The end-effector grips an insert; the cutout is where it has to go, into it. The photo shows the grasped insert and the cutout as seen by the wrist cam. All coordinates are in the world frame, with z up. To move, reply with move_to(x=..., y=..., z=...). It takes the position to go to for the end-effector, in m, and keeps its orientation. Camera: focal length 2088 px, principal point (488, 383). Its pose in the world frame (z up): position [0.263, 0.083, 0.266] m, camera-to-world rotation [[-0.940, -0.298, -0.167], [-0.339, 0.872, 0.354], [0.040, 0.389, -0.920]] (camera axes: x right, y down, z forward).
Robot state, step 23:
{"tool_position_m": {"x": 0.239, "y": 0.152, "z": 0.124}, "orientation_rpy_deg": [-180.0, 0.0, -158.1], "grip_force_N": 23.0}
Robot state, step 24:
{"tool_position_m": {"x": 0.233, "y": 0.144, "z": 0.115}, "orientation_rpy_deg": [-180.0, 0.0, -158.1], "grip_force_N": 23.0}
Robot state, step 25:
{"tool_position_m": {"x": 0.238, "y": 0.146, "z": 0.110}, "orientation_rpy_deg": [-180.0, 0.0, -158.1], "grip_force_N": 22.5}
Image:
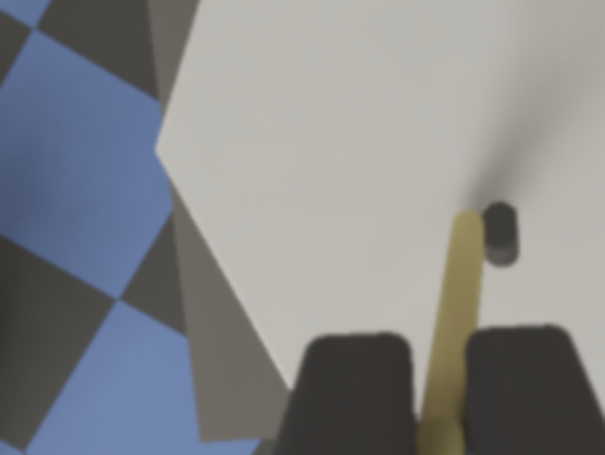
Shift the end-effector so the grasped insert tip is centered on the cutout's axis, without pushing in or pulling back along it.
move_to(x=0.234, y=0.144, z=0.110)

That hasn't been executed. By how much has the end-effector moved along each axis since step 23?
{"x": -0.001, "y": -0.006, "z": -0.014}

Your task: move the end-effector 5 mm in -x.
move_to(x=0.233, y=0.146, z=0.110)
